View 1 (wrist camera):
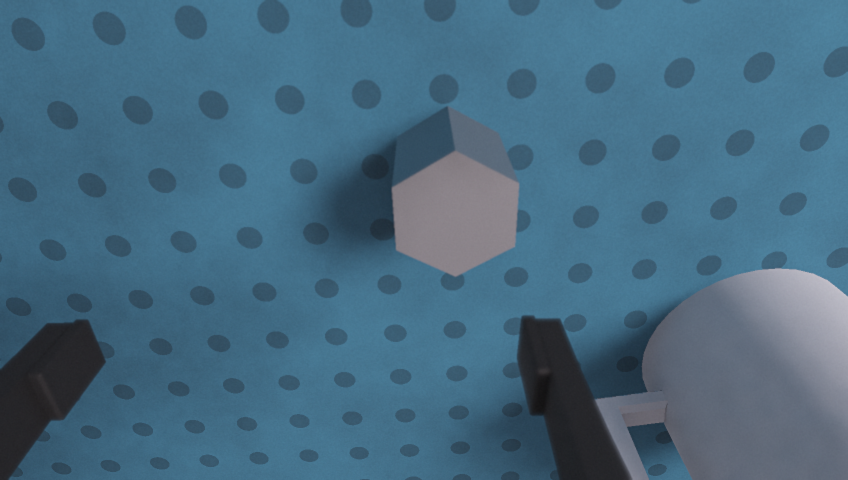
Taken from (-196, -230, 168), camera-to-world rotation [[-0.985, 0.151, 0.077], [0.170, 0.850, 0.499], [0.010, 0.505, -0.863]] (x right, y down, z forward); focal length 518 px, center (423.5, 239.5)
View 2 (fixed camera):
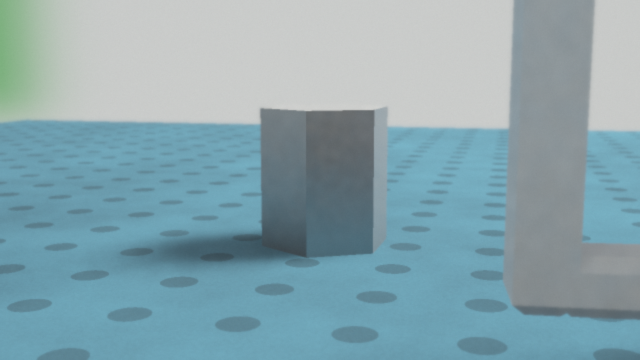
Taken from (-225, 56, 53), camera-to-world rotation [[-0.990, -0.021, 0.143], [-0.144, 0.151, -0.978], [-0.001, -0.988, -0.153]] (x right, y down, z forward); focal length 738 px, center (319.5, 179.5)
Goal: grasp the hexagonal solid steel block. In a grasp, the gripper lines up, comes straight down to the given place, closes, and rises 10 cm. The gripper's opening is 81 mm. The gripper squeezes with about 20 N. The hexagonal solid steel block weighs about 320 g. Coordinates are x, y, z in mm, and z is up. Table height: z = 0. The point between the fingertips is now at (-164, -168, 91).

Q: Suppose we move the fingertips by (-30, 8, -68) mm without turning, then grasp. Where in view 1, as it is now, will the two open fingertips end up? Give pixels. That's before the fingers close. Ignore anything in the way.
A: (317, 199) and (579, 197)

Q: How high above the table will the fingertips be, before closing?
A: 23 mm

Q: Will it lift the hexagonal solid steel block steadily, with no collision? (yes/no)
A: yes

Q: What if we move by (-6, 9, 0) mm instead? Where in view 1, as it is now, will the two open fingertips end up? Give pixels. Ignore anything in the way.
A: (148, 371) and (551, 368)

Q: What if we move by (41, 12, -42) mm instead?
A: (61, 291) and (350, 288)

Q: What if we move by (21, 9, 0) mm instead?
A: (24, 386) and (421, 382)

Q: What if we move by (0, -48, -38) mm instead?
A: (86, 48) and (470, 46)
